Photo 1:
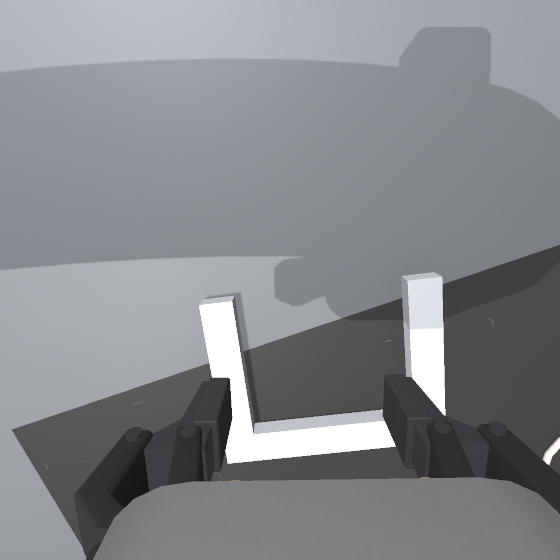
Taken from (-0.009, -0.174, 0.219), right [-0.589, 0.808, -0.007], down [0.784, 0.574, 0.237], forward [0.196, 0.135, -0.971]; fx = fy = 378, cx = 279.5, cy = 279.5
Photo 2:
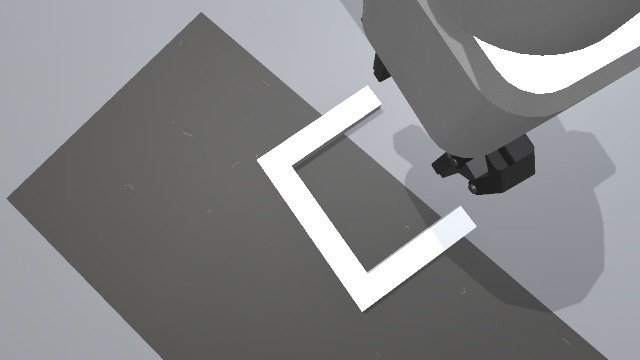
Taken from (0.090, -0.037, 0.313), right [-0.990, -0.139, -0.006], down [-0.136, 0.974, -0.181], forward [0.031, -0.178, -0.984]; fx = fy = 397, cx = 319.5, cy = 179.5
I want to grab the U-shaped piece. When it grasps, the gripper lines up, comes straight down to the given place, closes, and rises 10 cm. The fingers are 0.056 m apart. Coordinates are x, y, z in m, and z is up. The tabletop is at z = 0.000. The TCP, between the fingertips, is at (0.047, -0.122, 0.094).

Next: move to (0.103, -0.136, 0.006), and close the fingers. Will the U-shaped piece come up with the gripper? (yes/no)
yes

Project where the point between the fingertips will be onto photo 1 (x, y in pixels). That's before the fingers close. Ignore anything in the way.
(225, 374)

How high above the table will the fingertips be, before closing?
0.006 m
